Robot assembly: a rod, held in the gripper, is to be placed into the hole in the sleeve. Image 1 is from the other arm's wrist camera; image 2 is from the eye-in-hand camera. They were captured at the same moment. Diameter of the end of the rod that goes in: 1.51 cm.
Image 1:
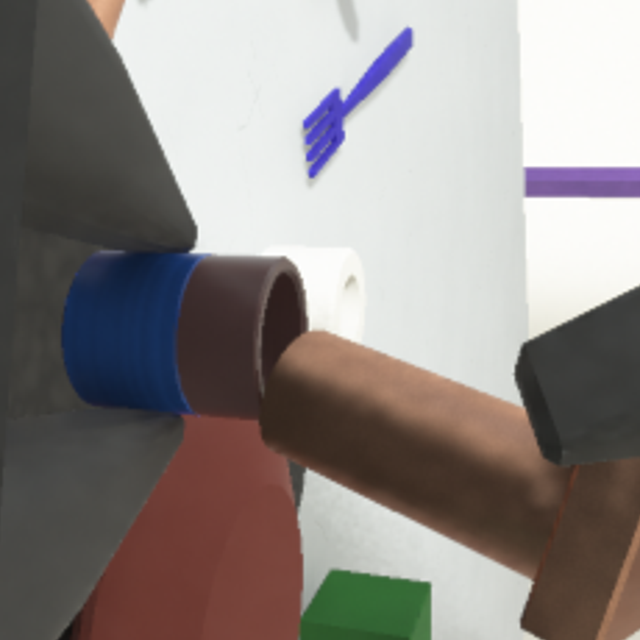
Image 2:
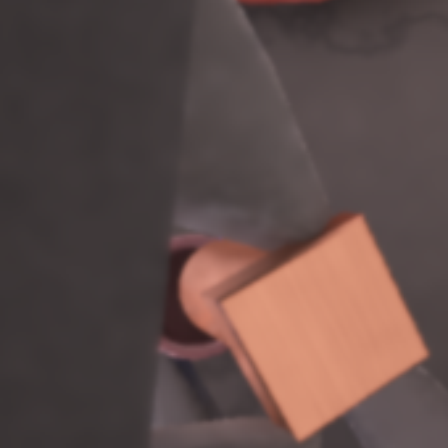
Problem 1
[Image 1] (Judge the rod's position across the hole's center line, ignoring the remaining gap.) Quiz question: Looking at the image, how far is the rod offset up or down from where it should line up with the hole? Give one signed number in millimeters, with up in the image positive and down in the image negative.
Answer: -5.9 mm
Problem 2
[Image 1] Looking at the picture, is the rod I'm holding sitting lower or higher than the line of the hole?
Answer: lower
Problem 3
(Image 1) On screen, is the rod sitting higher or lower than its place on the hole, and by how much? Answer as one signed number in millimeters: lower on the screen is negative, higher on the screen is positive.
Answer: -5.9 mm
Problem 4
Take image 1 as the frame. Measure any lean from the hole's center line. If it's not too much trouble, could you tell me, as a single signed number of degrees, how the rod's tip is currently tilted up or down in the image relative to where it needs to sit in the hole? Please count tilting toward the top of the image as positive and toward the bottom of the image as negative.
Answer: +16°
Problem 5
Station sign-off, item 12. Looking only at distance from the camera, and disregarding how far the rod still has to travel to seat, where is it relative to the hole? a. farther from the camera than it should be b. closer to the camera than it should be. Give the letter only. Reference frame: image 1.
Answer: b
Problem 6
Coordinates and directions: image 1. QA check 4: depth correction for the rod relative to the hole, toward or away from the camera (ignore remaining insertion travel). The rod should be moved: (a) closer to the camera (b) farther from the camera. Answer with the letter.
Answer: b
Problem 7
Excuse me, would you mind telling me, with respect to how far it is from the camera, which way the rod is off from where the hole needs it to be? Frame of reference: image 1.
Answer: Too near the camera
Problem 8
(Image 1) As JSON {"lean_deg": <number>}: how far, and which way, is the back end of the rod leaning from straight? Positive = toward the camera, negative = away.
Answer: {"lean_deg": 16}
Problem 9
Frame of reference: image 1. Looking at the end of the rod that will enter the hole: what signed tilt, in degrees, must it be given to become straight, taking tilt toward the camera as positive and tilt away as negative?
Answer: 16°
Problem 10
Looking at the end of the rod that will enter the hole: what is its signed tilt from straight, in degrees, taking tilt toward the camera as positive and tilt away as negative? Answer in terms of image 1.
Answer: -16°
